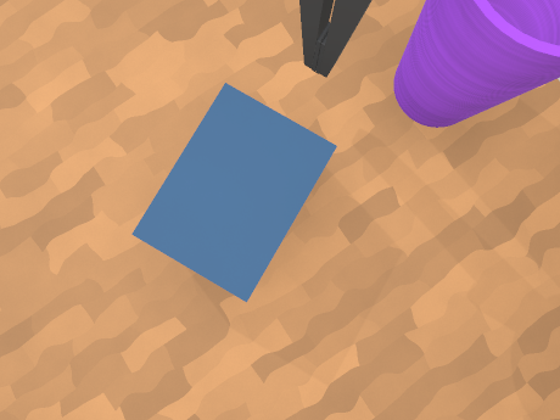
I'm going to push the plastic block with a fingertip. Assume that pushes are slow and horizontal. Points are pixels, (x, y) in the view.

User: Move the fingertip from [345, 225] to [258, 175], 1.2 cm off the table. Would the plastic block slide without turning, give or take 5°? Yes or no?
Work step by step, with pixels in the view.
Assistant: In the view, it goes mostly left.
The center of mass is at [240, 196].
The push's line passes above the center of mass.
Pushing left, above the center of mass, turns it counterclockwise.
Answer: No
